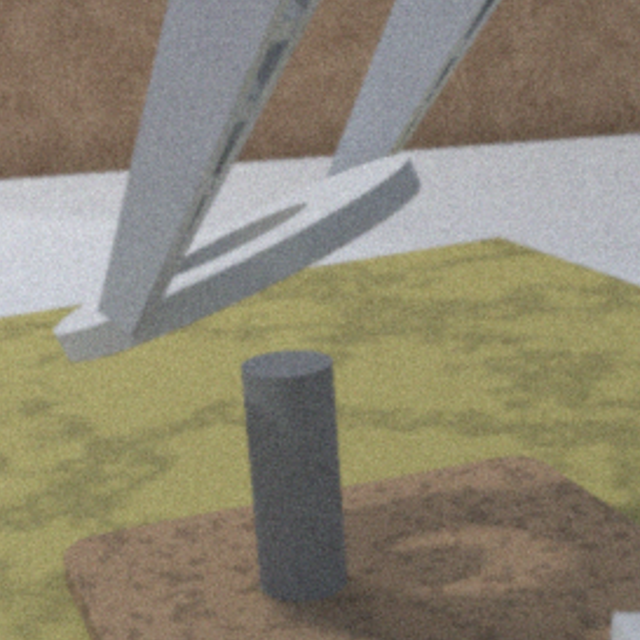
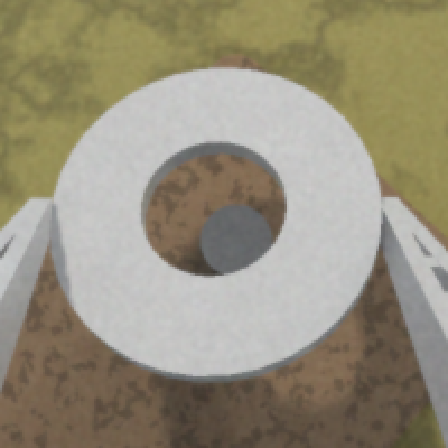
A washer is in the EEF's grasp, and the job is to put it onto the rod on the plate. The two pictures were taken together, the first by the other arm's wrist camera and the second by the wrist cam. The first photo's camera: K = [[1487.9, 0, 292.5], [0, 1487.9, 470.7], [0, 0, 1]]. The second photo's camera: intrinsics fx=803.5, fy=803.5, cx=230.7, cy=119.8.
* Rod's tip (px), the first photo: [286, 363]
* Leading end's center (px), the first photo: [243, 270]
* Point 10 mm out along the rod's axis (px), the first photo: [281, 302]
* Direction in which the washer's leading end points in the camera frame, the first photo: [0.43, 0.87, 0.25]
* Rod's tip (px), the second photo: [236, 240]
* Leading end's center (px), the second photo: [216, 216]
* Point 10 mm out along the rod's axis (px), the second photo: [237, 239]
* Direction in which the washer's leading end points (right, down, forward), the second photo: [0.09, 0.51, 0.86]
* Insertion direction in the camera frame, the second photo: [-0.02, 0.17, 0.99]
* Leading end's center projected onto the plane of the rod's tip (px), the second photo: [216, 220]
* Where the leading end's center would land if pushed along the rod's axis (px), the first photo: [251, 369]

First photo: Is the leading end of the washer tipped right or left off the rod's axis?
Right

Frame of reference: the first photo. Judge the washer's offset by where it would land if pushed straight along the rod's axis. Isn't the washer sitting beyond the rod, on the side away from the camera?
No

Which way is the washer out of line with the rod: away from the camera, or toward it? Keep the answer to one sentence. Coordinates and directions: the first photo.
It is out of line toward the camera.

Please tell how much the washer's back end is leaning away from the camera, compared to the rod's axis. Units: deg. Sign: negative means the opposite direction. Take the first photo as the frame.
5

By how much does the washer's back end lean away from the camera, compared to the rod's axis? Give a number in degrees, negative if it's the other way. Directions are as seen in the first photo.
5
